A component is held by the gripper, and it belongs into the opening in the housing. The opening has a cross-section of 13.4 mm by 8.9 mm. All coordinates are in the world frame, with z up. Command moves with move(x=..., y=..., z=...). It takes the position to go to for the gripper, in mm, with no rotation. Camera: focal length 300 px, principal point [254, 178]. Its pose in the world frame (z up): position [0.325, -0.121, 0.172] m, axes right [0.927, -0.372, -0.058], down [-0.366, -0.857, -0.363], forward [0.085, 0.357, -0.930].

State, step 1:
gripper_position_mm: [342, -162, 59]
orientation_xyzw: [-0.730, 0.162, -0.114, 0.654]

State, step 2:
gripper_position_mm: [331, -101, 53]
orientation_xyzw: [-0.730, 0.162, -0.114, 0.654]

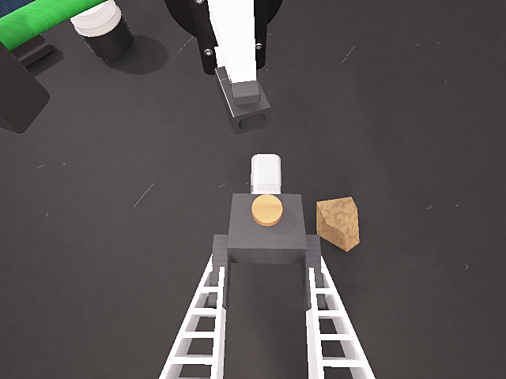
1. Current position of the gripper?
[331, -101, 53]

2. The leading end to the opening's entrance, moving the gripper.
move(x=332, y=-81, z=53)

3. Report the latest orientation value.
[-0.730, 0.162, -0.114, 0.654]
